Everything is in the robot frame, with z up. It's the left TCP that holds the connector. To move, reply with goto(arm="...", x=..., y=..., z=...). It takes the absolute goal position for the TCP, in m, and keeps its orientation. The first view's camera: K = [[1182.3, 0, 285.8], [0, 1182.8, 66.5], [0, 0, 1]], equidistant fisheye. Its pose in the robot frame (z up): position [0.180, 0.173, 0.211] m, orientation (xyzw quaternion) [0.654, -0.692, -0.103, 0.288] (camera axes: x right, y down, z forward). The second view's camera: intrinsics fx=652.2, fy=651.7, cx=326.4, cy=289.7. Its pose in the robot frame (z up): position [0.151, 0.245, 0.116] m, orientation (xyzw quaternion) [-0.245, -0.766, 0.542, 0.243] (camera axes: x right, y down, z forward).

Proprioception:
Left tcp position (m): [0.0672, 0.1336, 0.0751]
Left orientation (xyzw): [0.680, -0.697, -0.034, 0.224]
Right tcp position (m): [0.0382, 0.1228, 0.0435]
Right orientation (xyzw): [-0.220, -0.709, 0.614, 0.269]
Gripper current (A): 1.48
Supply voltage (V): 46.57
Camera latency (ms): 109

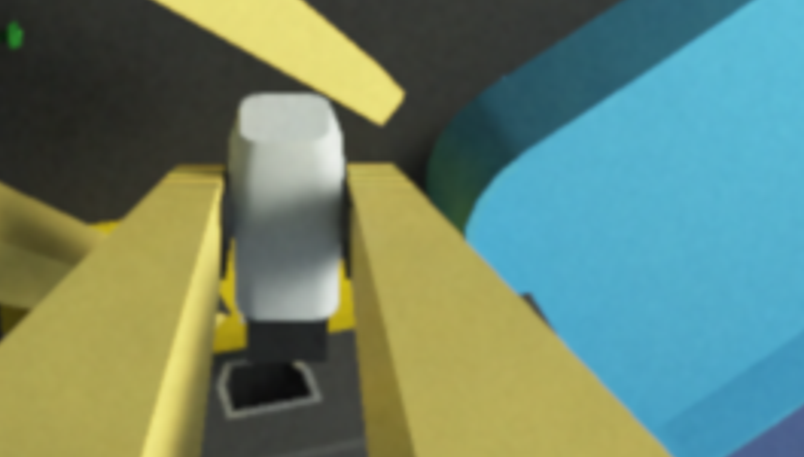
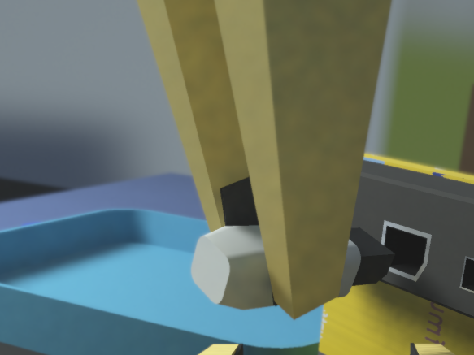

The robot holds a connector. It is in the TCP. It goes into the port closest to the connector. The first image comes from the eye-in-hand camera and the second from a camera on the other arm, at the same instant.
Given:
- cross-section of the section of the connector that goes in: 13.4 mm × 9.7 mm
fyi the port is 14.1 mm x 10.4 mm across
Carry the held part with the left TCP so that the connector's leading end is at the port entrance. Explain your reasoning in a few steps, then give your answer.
Now at [0.0672, 0.1336, 0.0751]
Move by [-0.0072, 0.0041, 0.0020]
x: 0.0672 - 0.0072 = 0.0600
y: 0.1336 + 0.0041 = 0.1377
z: 0.0751 + 0.0020 = 0.0771
So: goto(arm="left", x=0.0600, y=0.1377, z=0.0771)
